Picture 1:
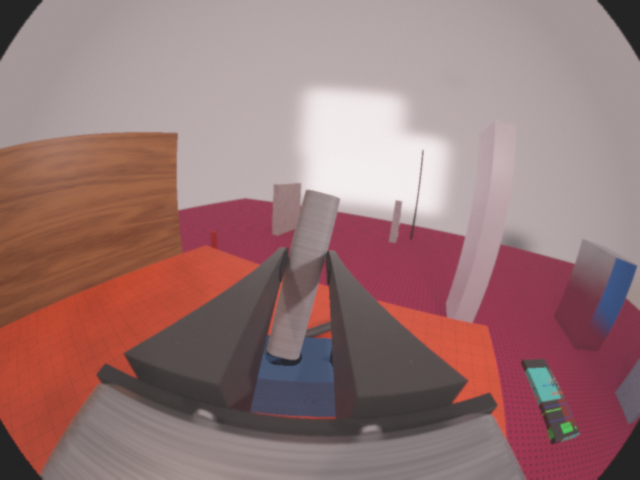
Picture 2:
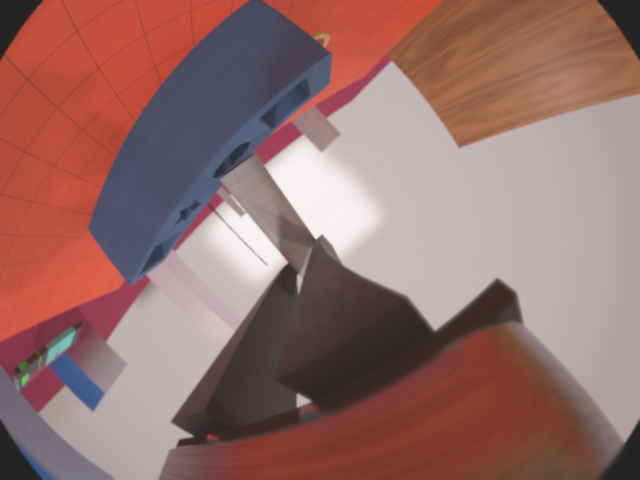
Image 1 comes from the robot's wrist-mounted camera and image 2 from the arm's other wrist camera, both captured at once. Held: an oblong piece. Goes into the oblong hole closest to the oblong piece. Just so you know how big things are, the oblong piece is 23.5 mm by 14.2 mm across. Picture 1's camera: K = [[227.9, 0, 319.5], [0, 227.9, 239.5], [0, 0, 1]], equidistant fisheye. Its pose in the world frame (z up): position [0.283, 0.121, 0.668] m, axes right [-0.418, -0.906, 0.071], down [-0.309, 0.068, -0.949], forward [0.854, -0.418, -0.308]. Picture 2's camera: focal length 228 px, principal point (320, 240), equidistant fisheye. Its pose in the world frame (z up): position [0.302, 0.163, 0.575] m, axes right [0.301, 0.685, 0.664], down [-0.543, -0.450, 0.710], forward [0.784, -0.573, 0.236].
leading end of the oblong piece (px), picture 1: (283, 352)
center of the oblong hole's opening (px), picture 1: (283, 356)
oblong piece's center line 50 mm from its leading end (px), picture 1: (299, 288)
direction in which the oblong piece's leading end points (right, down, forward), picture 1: [-0.25, 0.97, 0.01]
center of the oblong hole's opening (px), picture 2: (231, 160)
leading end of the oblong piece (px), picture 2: (237, 165)
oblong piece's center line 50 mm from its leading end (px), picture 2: (288, 233)
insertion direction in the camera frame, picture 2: [-0.66, -0.71, -0.24]
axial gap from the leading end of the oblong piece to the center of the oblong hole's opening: 4.4 mm
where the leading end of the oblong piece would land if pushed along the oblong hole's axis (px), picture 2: (231, 159)
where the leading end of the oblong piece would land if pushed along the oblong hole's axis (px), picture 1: (283, 356)

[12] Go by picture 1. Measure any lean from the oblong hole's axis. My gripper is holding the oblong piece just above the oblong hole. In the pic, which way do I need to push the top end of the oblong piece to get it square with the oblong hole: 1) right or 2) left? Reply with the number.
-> 2

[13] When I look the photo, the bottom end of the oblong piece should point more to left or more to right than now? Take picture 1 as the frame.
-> right

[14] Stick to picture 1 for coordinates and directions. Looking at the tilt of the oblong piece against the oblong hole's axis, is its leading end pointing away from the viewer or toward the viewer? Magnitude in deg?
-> toward, 15 deg

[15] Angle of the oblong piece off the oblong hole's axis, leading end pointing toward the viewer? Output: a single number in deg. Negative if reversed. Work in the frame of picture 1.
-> 15
